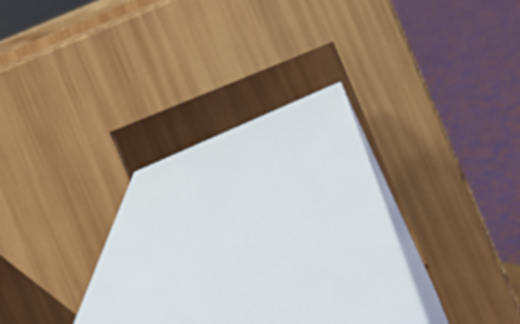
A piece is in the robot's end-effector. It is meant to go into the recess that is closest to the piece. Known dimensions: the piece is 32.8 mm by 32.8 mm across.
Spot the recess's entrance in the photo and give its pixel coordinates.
[267, 199]
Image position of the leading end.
[283, 227]
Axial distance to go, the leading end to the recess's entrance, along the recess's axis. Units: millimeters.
6.5 mm
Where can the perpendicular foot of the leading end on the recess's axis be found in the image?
[266, 214]
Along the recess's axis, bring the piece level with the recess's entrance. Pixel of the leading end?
[283, 211]
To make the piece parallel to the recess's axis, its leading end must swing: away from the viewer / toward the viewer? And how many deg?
away, 1°
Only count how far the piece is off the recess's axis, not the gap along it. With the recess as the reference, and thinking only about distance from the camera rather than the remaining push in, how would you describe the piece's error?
Further from the camera than the target
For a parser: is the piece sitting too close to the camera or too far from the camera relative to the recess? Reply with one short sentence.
It is too far from the camera.
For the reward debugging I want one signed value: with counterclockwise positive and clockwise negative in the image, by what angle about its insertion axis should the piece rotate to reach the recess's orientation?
-2°
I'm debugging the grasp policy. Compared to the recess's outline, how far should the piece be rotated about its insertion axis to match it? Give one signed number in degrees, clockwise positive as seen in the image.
2°
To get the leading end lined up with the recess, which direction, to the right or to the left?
left
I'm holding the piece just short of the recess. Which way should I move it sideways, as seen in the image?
Left.
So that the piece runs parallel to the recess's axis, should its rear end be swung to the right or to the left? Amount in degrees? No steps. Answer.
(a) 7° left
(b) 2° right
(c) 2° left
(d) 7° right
c
